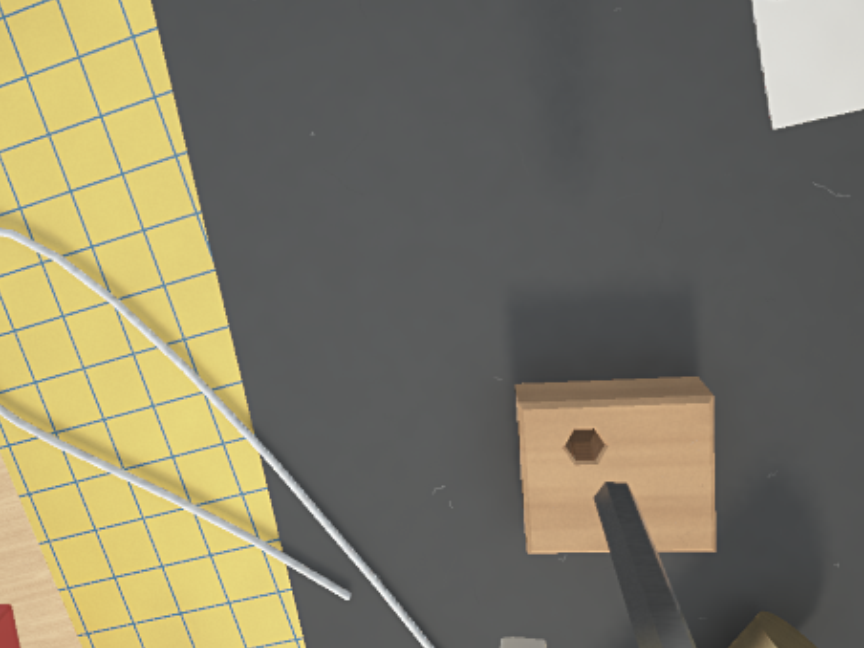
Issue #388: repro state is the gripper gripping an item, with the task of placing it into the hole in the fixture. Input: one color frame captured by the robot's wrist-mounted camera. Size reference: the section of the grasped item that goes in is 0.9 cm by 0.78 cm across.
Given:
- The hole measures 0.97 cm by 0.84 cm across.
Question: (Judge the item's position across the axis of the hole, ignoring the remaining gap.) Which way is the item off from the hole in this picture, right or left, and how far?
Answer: Right, 2.6 mm

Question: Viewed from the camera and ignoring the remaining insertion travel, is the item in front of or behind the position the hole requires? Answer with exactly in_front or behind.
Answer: behind

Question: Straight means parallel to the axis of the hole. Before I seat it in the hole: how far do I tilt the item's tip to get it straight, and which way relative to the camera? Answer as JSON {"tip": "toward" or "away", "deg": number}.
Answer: {"tip": "away", "deg": 3}

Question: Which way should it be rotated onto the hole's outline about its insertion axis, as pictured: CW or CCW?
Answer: CCW
